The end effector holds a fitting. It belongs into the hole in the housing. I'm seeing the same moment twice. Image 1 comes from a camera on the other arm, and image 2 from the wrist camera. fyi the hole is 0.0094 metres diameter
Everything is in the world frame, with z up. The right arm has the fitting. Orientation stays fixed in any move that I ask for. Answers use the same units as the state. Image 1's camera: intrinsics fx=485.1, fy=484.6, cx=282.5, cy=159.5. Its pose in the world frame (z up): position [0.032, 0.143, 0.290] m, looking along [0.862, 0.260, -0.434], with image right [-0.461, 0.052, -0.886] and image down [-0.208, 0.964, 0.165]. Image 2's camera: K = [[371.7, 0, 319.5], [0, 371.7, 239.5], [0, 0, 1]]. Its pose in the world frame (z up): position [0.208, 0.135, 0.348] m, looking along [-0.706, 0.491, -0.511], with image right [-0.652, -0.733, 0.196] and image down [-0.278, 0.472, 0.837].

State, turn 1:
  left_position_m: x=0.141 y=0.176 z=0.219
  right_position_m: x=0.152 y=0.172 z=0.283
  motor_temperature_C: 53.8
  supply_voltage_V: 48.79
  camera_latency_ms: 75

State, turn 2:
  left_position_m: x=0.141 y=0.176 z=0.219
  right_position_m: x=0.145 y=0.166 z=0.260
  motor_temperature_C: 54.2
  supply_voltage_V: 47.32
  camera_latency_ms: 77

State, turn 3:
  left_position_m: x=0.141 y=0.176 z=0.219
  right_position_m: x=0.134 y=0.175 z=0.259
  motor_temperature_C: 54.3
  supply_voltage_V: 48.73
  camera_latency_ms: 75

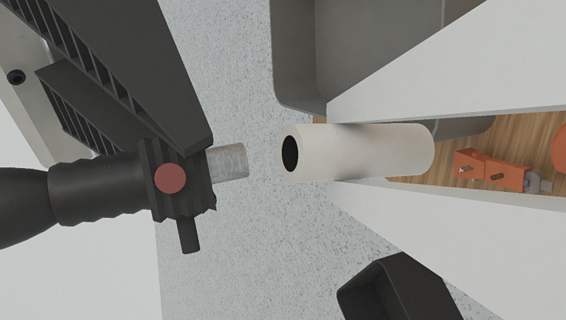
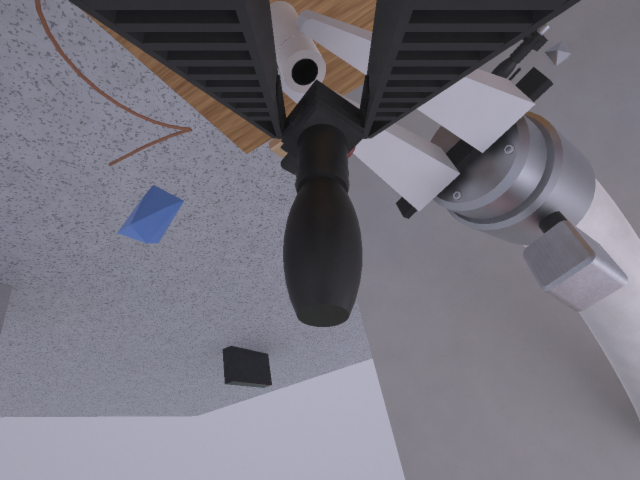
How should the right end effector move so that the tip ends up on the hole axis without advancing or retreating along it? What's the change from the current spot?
x=0.004 y=0.000 z=0.000
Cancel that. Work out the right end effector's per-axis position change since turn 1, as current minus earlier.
x=-0.018 y=0.003 z=-0.024
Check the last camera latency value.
75 ms
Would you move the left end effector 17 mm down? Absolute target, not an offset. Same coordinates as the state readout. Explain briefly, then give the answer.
Now at x=0.141 y=0.176 z=0.219
Move by x=0.000 y=0.000 z=-0.017
x: 0.141 + 0.000 = 0.141
y: 0.176 + 0.000 = 0.176
z: 0.219 - 0.017 = 0.202
=> x=0.141 y=0.176 z=0.202
